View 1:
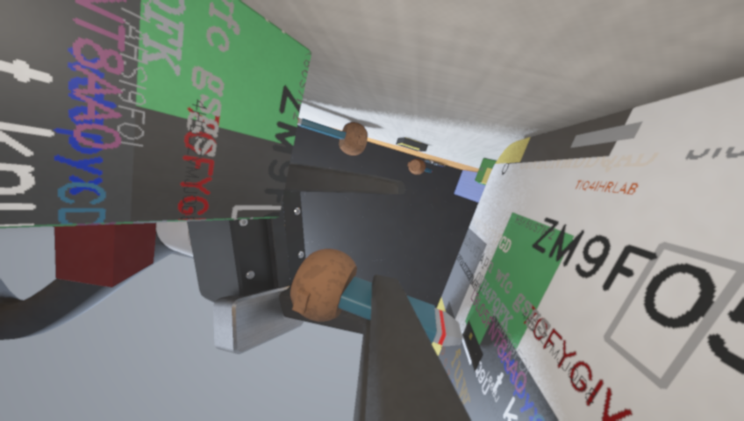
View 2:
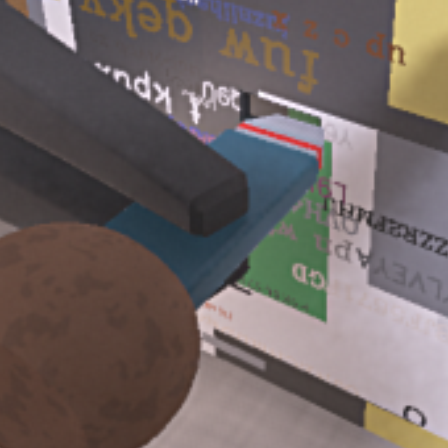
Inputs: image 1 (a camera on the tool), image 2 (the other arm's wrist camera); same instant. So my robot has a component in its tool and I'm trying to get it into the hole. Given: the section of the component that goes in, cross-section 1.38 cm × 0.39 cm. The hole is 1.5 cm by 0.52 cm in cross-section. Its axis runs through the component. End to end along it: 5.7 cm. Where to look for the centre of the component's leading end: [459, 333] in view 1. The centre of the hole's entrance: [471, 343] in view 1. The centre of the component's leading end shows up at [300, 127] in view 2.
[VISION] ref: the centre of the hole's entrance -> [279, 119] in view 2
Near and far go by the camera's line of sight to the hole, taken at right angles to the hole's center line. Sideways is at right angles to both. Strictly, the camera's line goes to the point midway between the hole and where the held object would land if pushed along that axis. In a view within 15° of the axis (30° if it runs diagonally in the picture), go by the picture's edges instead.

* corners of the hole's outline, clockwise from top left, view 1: [468, 321], [482, 354], [475, 369], [463, 334]
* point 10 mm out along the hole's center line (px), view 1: [439, 332]
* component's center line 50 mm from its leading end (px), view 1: [322, 281]
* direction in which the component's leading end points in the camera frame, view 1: [0.94, 0.31, -0.14]
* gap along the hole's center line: 2.1 mm
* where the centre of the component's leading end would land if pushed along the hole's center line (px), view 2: [307, 122]
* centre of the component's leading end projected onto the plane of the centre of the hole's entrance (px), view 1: [465, 335]

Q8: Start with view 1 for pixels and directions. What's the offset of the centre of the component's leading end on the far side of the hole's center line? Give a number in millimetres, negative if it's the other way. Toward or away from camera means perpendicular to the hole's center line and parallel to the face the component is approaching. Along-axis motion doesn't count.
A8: 5.4

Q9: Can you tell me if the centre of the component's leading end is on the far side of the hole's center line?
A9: yes

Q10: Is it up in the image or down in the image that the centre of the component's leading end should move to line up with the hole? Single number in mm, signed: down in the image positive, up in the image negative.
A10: 1.8

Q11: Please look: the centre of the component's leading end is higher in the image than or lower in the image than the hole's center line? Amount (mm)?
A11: higher, 1.8 mm

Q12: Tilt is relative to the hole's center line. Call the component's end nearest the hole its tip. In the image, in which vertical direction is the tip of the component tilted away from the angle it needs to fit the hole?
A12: Down

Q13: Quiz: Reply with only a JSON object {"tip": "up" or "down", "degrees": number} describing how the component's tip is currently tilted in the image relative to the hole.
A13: {"tip": "down", "degrees": 2}

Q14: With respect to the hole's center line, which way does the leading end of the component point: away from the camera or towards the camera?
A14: towards

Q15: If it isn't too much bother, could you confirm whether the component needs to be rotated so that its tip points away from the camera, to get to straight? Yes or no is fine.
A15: Yes

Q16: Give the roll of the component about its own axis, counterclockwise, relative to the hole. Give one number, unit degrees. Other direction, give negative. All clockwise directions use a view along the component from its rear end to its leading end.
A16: 0
